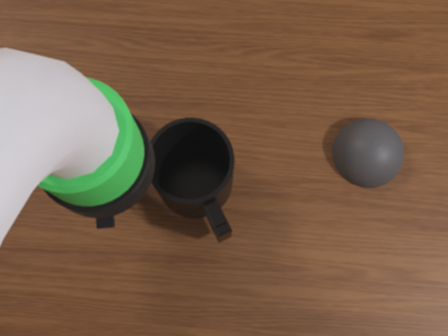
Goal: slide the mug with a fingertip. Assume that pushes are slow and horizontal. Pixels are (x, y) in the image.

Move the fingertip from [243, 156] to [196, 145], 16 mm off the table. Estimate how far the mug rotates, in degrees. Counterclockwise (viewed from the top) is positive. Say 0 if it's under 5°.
42
